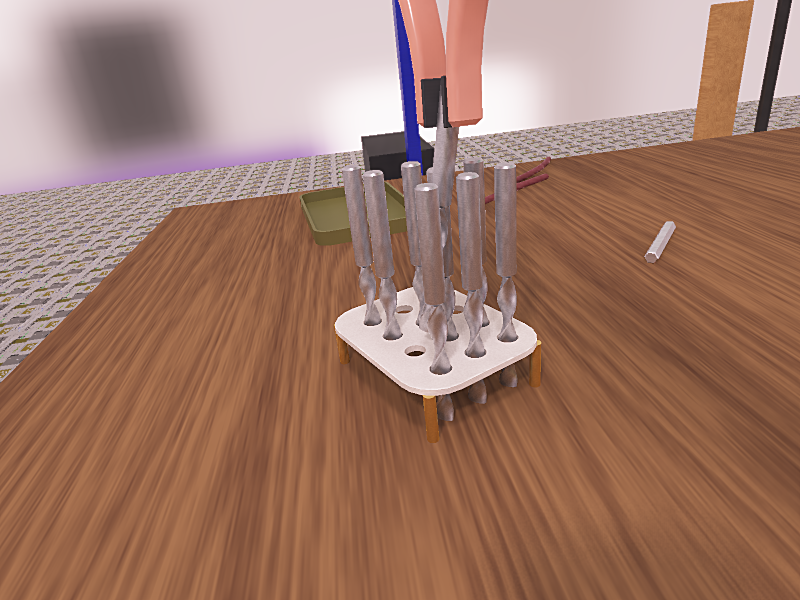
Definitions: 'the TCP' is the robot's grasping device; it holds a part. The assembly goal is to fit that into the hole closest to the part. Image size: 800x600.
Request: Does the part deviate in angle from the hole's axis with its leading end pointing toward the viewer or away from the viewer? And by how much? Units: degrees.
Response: 1 degree away
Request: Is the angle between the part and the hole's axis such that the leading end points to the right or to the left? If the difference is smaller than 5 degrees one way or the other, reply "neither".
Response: left
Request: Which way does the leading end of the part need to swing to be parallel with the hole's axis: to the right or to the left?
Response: right
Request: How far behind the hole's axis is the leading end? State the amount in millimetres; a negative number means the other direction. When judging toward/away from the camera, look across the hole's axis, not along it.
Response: 1.9
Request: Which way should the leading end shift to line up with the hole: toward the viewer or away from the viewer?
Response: toward
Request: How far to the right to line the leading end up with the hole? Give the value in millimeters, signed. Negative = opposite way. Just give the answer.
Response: -6.2
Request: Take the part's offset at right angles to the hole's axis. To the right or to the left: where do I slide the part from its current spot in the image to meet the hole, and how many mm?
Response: To the left, 6.2 mm
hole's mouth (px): [415, 350]
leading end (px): [427, 330]
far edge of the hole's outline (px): [414, 345]
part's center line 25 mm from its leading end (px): [433, 277]
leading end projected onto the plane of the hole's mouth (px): [429, 347]
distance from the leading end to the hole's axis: 6.5 mm
